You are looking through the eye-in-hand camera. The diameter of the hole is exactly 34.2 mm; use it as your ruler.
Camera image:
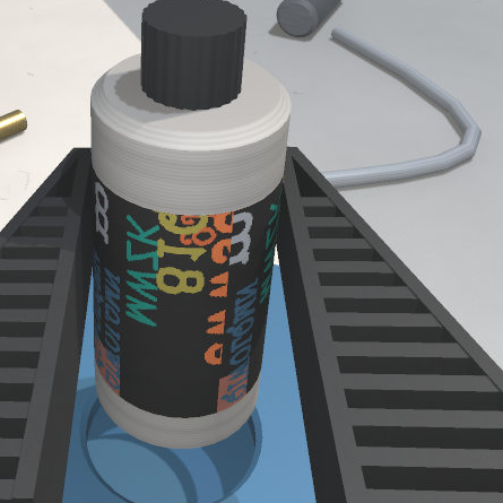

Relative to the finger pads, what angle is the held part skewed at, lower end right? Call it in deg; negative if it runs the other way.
-3

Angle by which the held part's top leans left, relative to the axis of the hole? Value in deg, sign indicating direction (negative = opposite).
-1

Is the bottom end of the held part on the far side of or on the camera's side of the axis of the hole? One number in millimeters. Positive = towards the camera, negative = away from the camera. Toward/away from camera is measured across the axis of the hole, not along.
0.1

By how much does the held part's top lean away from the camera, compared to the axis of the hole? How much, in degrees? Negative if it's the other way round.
1

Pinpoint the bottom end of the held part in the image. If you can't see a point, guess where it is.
(176, 384)

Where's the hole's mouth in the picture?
(170, 425)

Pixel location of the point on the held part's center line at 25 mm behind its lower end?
(180, 285)

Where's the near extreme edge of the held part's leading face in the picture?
(175, 446)

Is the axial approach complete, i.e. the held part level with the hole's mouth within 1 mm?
no

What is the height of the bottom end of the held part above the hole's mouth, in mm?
12.1

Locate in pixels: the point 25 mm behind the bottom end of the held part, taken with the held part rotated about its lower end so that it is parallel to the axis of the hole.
(177, 287)

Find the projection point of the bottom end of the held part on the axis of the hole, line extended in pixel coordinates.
(170, 383)

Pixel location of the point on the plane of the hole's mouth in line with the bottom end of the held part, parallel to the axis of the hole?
(175, 426)
